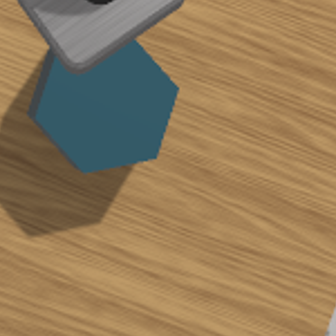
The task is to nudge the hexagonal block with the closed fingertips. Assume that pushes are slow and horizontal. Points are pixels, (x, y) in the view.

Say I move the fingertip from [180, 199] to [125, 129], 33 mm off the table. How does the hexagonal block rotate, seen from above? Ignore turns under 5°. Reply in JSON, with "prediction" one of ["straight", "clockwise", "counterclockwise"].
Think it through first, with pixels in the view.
In the view, it goes mostly up.
The center of mass is at [101, 101]. Projected to the push's height, it's at [105, 102].
The push's line passes through the center of mass.
Pushing up, through the center of mass, slides it with almost no turn.
Answer: {"prediction": "straight"}
